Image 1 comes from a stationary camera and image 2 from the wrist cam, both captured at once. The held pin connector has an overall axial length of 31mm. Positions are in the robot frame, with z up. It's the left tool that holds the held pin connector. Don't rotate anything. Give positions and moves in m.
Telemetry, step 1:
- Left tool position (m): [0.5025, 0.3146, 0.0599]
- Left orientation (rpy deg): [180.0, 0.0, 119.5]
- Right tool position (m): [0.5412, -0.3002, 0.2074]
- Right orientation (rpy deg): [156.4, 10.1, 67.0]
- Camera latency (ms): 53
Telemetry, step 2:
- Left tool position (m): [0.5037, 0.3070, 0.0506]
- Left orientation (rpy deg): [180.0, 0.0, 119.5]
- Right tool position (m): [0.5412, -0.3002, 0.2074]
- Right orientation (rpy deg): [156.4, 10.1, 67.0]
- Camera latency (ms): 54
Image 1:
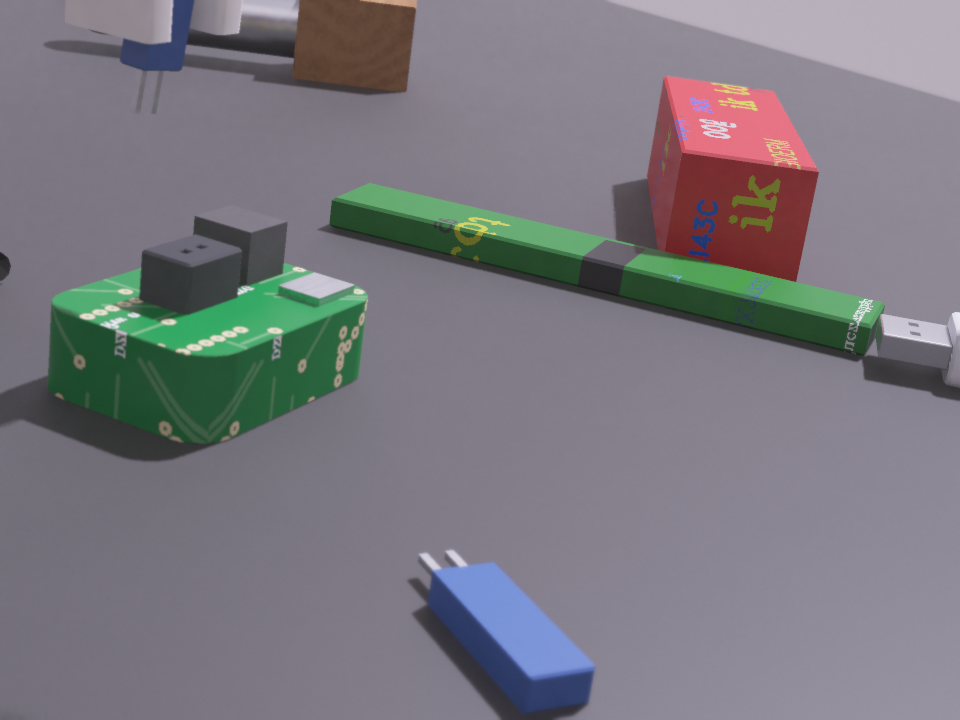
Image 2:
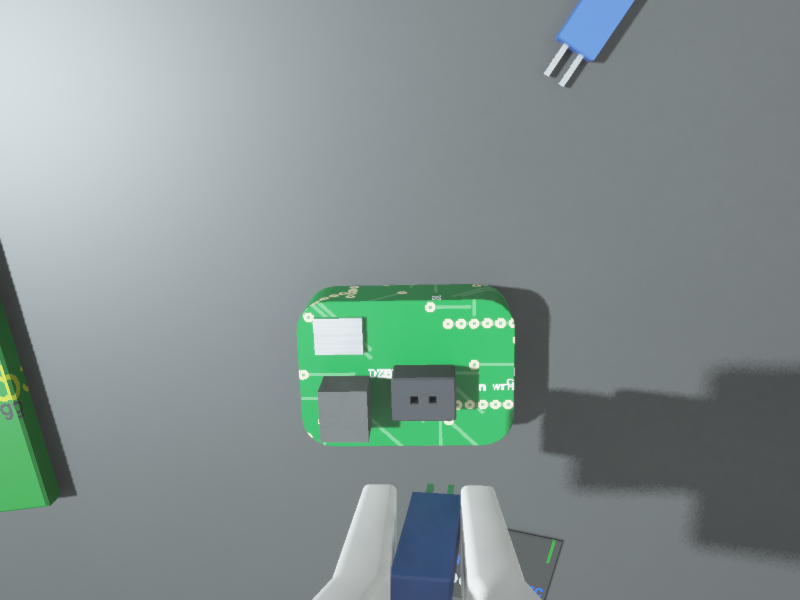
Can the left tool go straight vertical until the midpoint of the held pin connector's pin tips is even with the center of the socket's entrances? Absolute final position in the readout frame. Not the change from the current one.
[0.5037, 0.3070, 0.0323]

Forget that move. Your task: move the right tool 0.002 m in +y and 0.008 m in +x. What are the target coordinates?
[0.5492, -0.2982, 0.2074]

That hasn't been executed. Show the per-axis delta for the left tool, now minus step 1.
[0.0012, -0.0076, -0.0093]
